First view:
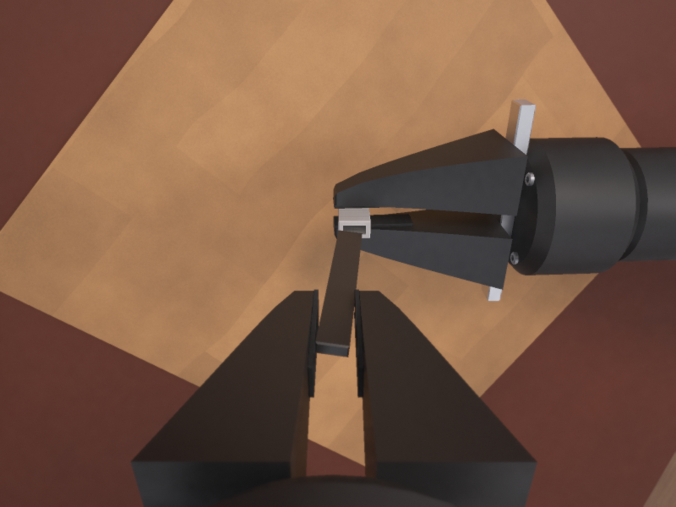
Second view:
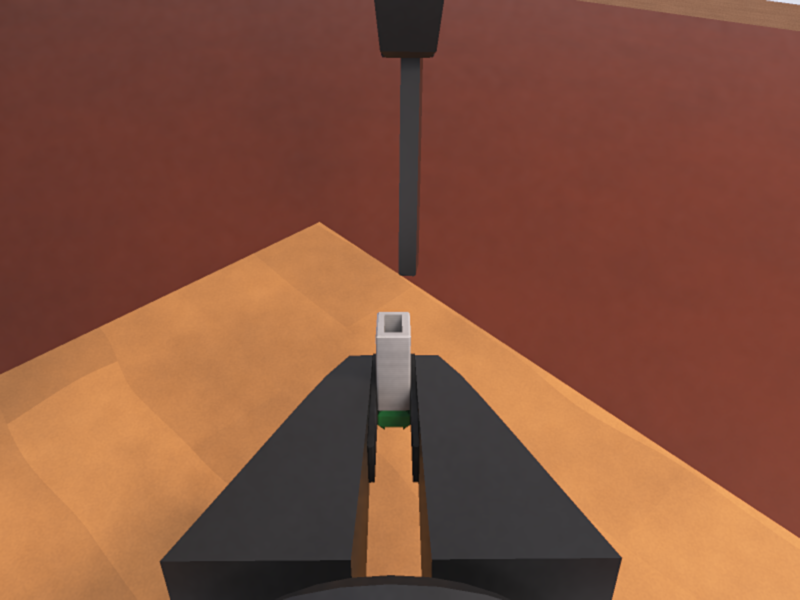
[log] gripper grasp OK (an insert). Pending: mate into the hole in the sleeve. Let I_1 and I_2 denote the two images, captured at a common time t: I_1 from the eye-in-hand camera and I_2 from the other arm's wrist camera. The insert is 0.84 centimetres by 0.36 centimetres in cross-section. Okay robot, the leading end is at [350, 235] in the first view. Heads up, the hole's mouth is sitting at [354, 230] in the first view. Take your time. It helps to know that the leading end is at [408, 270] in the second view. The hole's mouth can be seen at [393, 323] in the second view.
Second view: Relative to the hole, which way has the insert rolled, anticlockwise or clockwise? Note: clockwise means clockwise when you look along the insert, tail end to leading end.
clockwise
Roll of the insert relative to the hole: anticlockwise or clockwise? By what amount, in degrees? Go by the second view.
clockwise, 6°
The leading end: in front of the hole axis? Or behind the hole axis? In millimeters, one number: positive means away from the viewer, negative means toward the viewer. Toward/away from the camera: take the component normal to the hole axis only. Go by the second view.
+1.9
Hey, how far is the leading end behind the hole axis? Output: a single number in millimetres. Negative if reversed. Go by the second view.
+1.9
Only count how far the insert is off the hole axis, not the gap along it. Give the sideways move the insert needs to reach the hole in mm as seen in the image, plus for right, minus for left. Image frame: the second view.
-3.3 mm
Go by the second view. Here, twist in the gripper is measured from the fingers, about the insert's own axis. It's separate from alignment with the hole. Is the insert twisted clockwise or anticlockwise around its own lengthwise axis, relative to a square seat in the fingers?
clockwise
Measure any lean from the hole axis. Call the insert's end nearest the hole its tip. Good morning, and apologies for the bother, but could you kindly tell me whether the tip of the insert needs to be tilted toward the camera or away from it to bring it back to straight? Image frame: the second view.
Away
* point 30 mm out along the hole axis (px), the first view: [356, 270]
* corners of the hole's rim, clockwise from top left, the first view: [343, 225], [366, 225], [365, 234], [342, 234]
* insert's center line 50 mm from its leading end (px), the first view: [337, 317]
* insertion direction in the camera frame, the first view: [0.00, -0.48, 0.88]
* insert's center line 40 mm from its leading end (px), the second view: [412, 66]
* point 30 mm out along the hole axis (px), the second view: [392, 184]
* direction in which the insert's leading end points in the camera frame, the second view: [-0.01, 0.94, 0.33]
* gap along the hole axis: 11.3 mm
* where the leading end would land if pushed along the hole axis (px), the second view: [408, 319]
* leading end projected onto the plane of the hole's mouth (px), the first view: [349, 222]
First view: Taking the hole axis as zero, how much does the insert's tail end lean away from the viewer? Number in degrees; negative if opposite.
-1
